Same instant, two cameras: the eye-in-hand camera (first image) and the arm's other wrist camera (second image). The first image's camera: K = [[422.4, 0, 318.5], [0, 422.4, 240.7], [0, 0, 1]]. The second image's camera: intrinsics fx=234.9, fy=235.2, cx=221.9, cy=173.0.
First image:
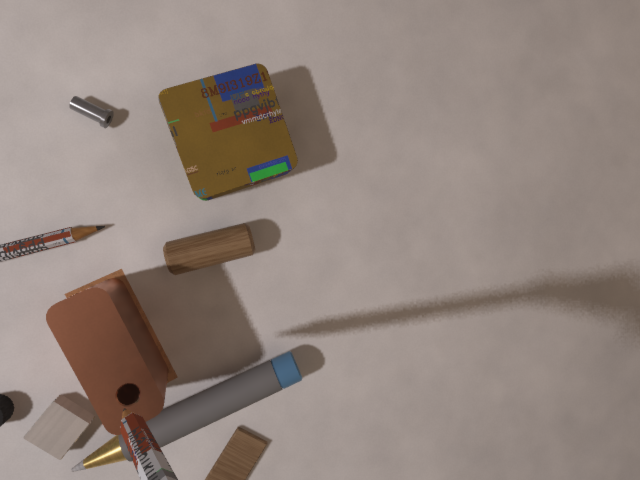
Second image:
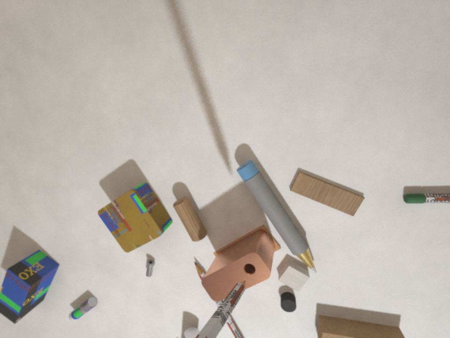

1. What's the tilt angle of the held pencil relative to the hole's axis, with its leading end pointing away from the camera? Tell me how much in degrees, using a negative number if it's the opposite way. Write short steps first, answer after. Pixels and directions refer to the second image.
Leading end at (244, 281)
50 mm back along its center line: (225, 309)
If it were straight, that would be at (228, 333)
The difference has a component of 17.7 px nearer to the camera
At about 1.4 px/mm, that's 17.7 / 1.4 = 12.6 mm
Its back end leans asin(12.6 / 50) = 15° that way, so its leading end points further from the camera
Answer: 15
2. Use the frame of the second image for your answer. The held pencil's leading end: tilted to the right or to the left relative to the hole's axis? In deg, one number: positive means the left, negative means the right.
-6
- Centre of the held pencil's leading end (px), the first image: (124, 409)
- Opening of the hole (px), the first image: (128, 394)
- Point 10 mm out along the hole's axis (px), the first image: (125, 403)
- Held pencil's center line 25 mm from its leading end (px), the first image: (136, 433)
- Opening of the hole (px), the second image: (249, 269)
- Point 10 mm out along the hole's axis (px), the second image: (247, 276)
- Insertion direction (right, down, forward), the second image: [0.29, -0.18, 0.94]
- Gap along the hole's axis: 17.9 mm
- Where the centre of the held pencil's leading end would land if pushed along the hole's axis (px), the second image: (249, 268)
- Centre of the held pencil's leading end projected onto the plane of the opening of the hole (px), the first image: (130, 394)
